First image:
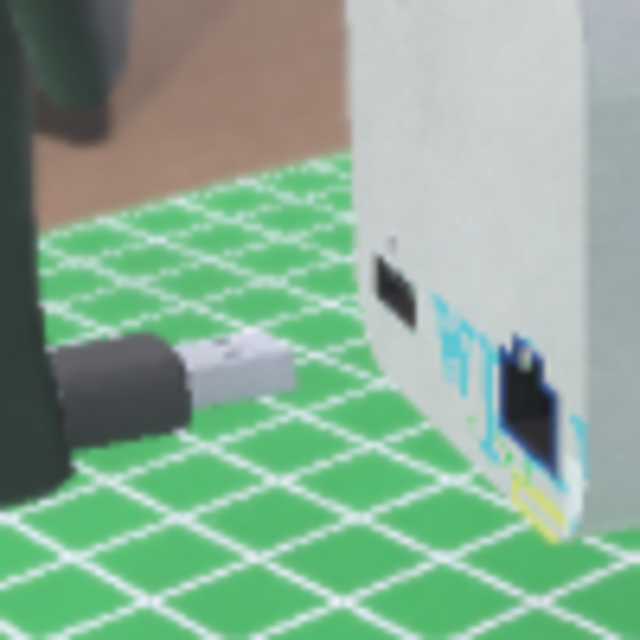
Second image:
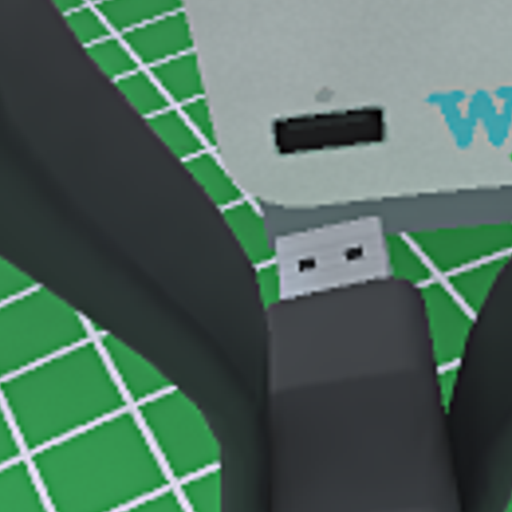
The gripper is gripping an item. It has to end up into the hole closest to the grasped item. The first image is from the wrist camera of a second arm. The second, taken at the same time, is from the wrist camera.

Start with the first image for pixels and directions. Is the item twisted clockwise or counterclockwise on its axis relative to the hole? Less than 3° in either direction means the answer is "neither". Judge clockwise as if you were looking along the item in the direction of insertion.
Counterclockwise
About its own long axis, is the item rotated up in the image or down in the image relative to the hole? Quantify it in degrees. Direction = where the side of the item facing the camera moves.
7.9° up
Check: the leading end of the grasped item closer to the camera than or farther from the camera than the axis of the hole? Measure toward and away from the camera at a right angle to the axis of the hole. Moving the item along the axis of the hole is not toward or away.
Farther
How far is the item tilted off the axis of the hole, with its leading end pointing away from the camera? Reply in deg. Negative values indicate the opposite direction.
-0.9
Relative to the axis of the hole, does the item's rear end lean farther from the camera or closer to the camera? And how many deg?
0.9° farther
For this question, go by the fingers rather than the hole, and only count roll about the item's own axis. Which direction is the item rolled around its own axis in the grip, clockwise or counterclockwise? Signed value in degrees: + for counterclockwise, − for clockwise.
17.5
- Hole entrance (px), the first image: (394,291)
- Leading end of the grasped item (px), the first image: (280,359)
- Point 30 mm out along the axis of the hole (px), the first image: (122,333)
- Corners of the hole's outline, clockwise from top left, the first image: (374,252), (414,286), (415,332), (376,296)
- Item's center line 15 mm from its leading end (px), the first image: (145,383)
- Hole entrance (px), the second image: (329,130)
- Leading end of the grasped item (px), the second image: (331,239)
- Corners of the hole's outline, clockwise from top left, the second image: (272,120), (381,106), (384,141), (278,154)
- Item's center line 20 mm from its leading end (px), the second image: (347,367)
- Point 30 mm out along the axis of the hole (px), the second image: (356,301)
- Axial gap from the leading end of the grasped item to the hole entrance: 0.013 m
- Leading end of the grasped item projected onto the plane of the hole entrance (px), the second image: (321,173)
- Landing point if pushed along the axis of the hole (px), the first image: (391,341)
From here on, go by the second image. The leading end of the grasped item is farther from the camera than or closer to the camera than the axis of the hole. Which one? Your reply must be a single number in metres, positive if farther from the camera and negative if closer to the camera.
0.006
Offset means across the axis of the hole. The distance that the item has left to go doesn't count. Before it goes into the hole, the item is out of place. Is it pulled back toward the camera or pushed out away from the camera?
Pushed out
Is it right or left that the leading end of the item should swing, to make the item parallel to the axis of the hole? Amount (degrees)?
0.5° left
